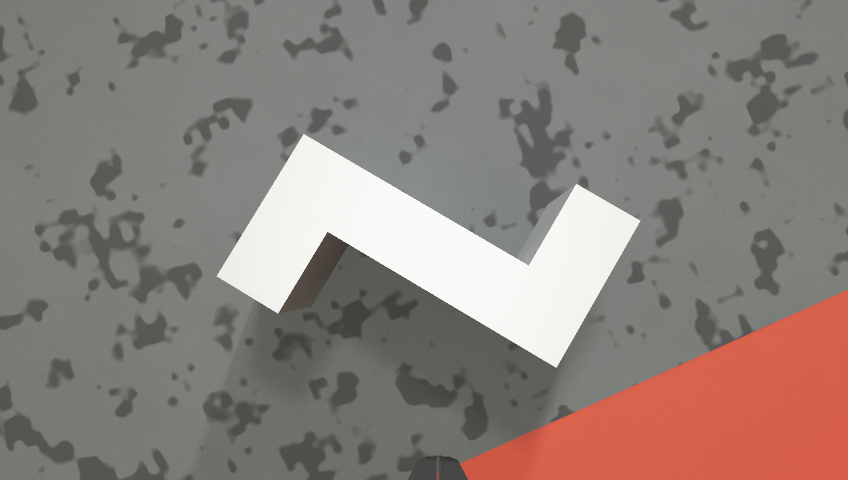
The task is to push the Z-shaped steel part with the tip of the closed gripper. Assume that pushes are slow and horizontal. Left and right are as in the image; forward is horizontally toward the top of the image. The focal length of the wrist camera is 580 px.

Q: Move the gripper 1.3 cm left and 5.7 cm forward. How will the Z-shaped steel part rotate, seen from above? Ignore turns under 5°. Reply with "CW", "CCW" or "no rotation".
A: CW
